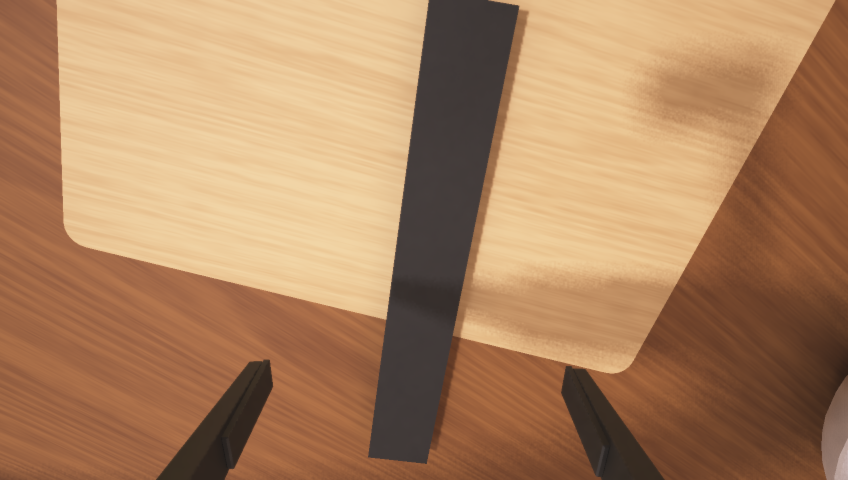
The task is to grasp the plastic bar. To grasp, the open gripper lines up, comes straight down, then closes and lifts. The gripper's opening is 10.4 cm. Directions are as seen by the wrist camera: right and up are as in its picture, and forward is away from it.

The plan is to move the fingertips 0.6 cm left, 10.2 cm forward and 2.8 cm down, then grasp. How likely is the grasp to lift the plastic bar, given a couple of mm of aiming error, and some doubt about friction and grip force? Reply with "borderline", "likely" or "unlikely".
borderline
